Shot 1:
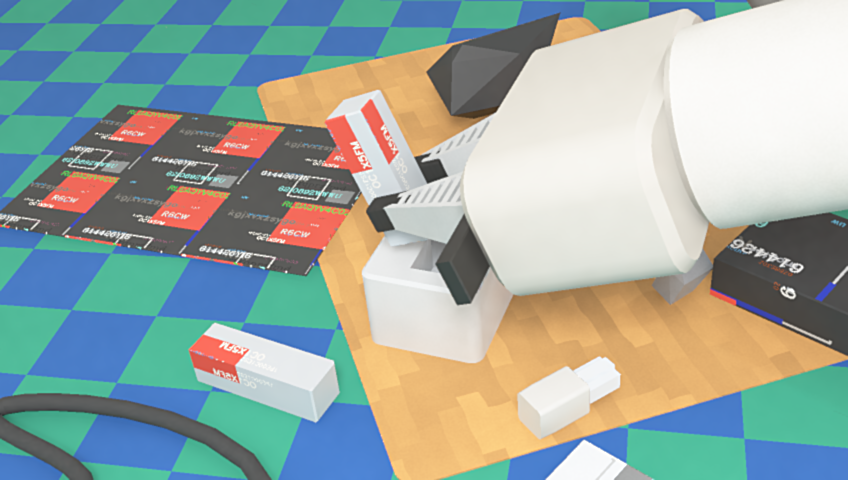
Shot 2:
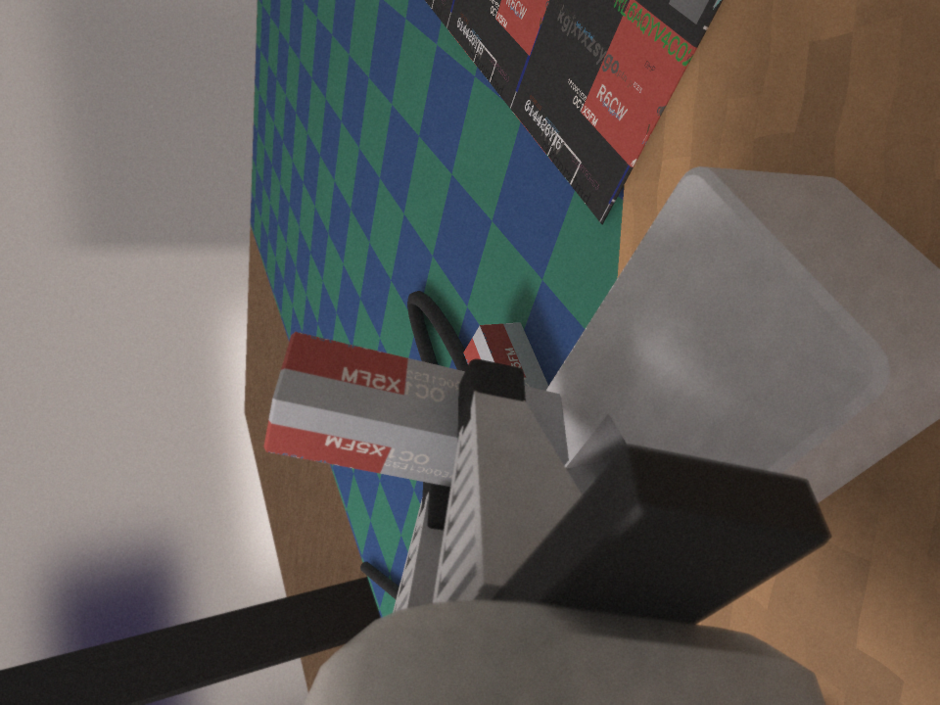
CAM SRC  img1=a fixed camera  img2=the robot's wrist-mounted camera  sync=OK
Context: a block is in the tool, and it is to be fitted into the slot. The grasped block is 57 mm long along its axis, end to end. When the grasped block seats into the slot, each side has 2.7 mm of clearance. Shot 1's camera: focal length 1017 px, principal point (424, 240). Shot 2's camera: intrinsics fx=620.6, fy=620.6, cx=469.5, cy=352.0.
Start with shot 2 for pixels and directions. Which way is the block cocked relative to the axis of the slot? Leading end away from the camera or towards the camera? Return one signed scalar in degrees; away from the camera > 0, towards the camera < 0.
-8
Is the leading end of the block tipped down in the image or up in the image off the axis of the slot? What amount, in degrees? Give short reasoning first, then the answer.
Leading end at (549, 448)
50 mm back along its center line: (312, 398)
If it were straight, that would be at (313, 491)
The difference has a component of 96.8 px up in the image
At about 5.43 px/mm, that's 96.8 / 5.43 = 17.8 mm
Its back end leans asin(17.8 / 50) = 21° that way, so its leading end points down in the image
=> 21° down
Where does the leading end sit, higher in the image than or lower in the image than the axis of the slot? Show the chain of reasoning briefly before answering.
Leading end at (549, 448), slot at (609, 486)
Gap along the axis ≈ 9.4 mm
Pushed straight in, it lands at (584, 442)
Its miss has a component of 48.6 px up in the image
Scale that way ≈ 4.79 px/mm
Offset = 48.6 / 4.79 = 10.1 mm
=> higher
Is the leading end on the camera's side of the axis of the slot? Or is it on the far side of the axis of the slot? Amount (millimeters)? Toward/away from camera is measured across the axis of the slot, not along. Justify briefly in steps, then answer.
Shot 2: leading end at (549, 448), slot at (609, 486)
Shot 1: leading end at (417, 231), slot at (446, 255)
Let g be the gap along the axis, d the offset away from shot 2's camera, and s the offset downward in shot 2
s ≈ -10.1 mm
In shot 2 it looks 10.1 mm out along the axis: 0.79 g + 0.61 d + 0.03 s = 10.1
In shot 1 it looks 10.0 mm out along the axis: 0.79 g - 0.42 d - 0.45 s = 10.0
Solving: g = 9.5 mm, d = 4.8 mm
=> 4.8 mm to the far side
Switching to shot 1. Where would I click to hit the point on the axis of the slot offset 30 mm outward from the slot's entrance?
(441, 191)
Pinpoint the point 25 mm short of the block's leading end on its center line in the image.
(389, 177)
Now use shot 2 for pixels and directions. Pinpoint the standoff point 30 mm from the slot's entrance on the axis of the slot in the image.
(483, 515)
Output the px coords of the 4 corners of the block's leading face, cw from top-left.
(561, 398), (568, 460), (537, 498), (532, 439)
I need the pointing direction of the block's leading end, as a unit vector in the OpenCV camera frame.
[0.94, 0.23, 0.23]
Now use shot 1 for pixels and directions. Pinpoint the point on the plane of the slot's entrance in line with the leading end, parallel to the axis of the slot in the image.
(419, 251)
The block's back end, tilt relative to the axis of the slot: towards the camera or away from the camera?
away
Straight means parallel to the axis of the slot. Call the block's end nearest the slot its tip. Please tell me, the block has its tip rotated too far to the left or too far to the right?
Too far to the right.
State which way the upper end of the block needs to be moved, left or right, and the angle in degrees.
Right, 20 degrees
